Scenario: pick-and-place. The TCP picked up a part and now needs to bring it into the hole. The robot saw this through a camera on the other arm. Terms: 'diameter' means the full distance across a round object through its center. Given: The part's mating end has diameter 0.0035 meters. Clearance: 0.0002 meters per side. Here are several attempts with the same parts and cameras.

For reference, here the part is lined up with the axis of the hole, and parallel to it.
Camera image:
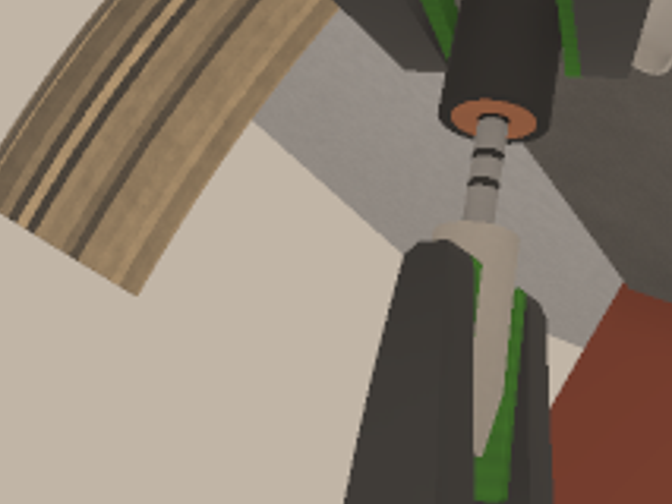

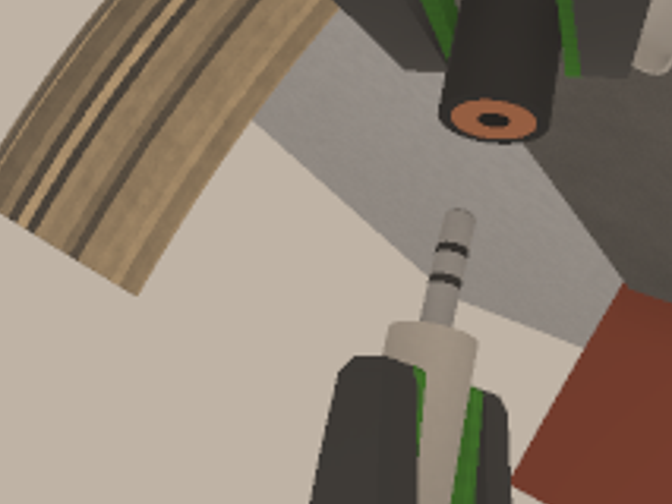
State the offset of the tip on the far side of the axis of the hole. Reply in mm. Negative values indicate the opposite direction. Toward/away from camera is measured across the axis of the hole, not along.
-1.0

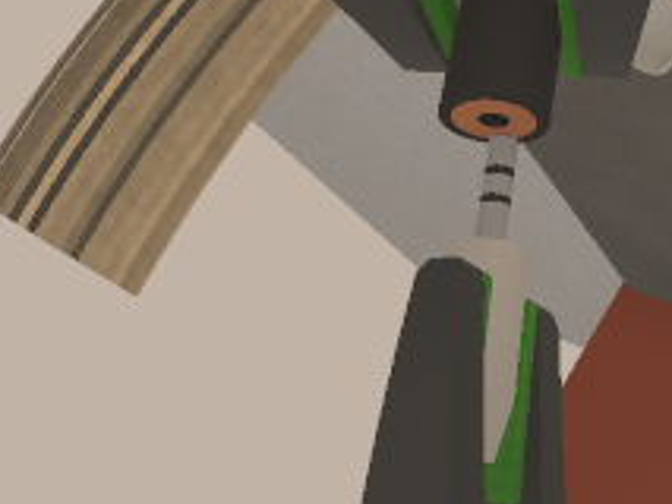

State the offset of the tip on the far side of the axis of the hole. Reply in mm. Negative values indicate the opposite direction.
+3.4

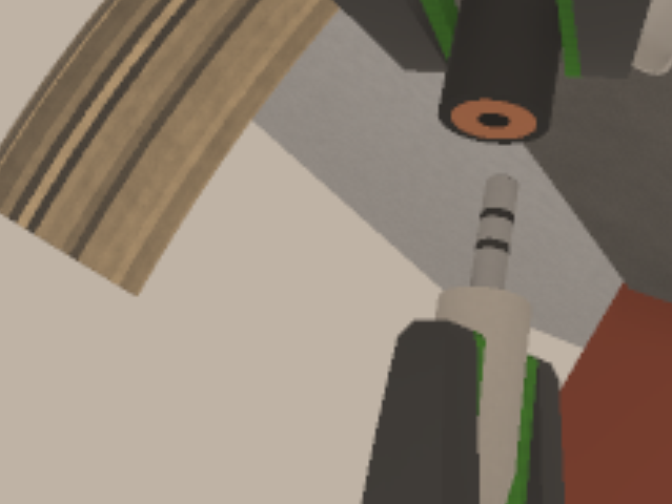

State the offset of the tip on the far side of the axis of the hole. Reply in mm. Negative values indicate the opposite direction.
-3.8

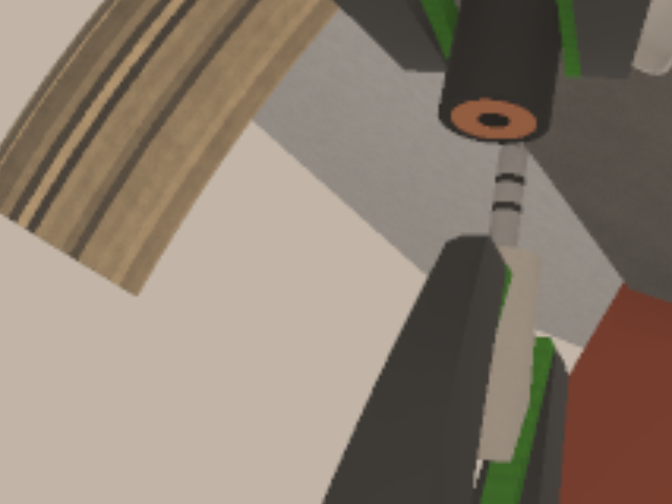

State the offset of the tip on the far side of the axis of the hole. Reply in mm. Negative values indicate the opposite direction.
+6.3

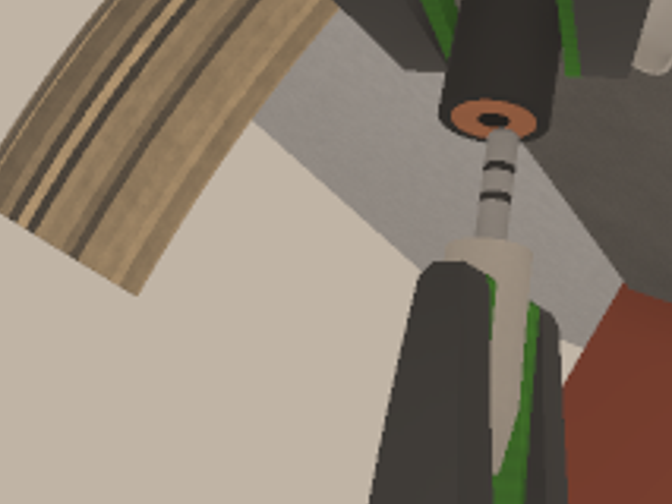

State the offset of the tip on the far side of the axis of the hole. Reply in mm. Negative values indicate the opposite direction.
-0.8

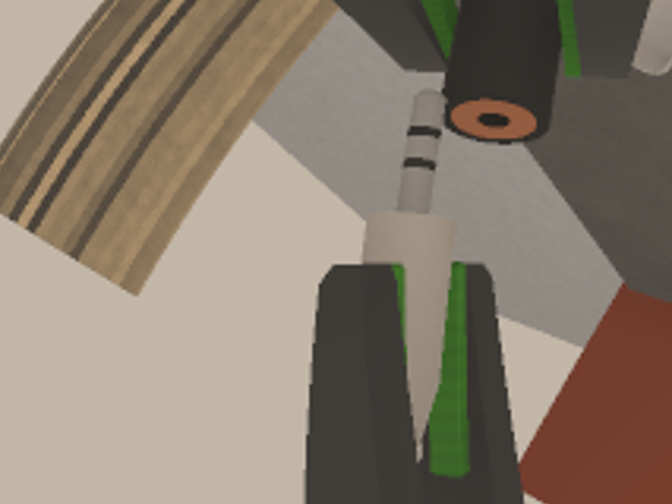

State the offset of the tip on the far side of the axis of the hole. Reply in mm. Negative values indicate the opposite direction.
-5.1

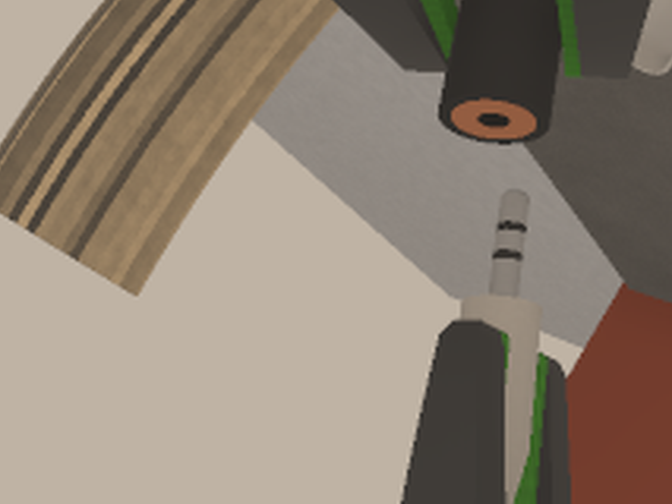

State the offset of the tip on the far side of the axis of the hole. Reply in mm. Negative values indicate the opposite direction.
+7.4
